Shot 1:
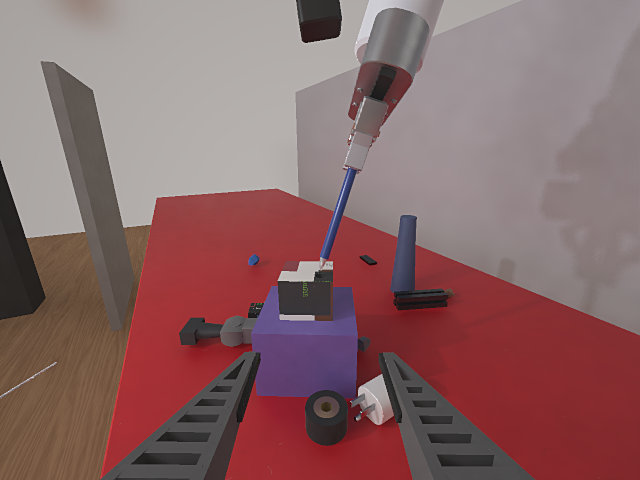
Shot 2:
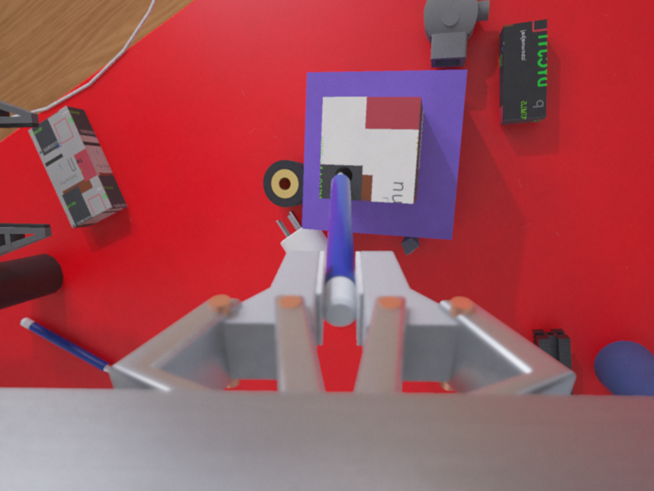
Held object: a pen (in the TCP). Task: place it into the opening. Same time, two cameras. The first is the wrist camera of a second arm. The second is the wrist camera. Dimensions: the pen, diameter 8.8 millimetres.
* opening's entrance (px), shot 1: (320, 275)
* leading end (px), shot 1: (318, 273)
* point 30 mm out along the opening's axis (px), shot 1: (319, 246)
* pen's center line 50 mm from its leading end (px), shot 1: (335, 223)
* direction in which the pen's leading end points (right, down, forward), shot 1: [-0.30, 0.95, 0.09]
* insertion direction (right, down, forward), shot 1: [0.01, 0.95, 0.31]
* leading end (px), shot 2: (340, 173)
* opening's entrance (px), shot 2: (343, 175)
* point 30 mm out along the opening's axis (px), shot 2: (329, 174)
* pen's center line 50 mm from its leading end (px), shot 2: (340, 210)
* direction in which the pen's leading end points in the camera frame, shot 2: [0.02, -0.45, 0.89]
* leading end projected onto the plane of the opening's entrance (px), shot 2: (341, 173)
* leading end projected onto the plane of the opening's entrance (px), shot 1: (318, 276)

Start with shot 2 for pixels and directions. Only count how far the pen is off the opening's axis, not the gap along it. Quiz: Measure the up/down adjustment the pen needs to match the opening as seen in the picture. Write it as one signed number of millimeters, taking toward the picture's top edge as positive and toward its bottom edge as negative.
-1 mm

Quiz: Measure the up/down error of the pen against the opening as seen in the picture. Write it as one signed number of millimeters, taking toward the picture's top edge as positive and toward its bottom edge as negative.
+1 mm

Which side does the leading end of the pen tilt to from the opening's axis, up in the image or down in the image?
up

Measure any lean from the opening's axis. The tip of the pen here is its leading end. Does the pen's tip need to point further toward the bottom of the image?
Yes

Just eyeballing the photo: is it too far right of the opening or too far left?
It's too far left.

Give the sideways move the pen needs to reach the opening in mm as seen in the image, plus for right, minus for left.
+1 mm

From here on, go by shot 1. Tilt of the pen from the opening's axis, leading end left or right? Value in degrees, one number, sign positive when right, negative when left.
-18

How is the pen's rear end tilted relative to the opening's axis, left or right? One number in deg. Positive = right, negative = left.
18
